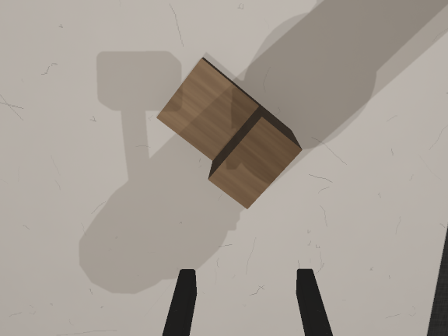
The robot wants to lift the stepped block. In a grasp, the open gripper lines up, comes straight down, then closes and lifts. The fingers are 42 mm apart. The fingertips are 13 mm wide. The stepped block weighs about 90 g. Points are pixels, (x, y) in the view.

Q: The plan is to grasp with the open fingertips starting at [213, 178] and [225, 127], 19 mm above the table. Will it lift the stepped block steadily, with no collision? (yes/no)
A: no
